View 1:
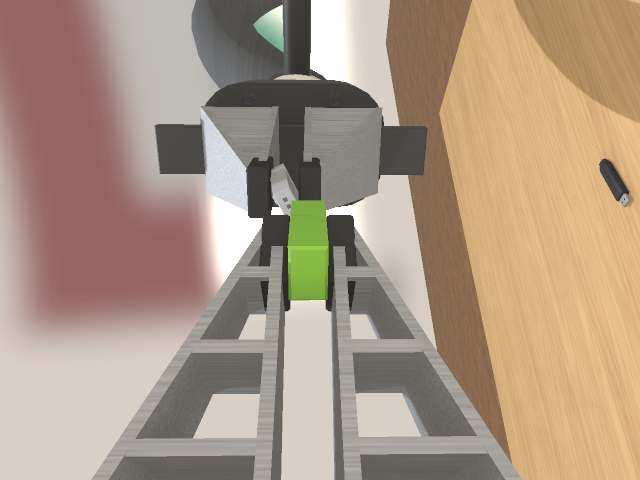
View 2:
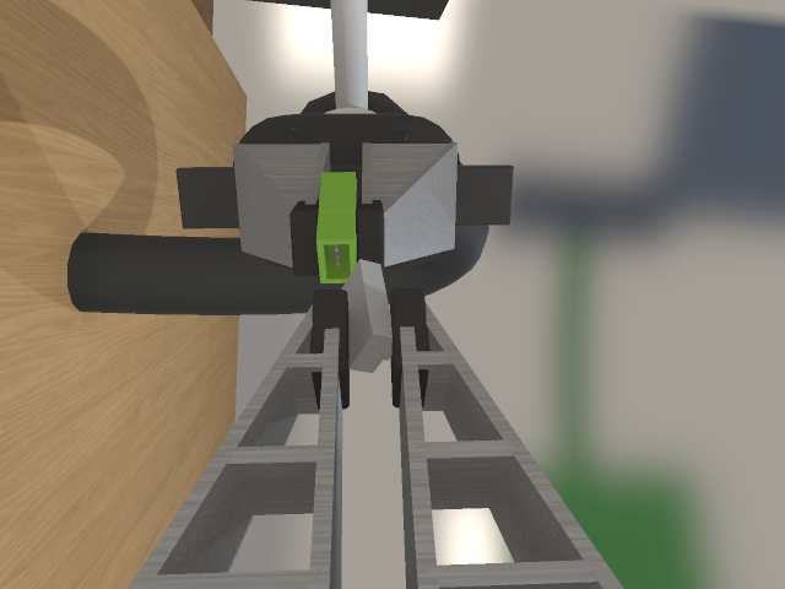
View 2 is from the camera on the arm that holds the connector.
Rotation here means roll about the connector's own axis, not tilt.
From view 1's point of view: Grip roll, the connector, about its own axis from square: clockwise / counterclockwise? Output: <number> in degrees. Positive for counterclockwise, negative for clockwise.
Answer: 26
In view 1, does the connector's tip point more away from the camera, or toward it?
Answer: Toward
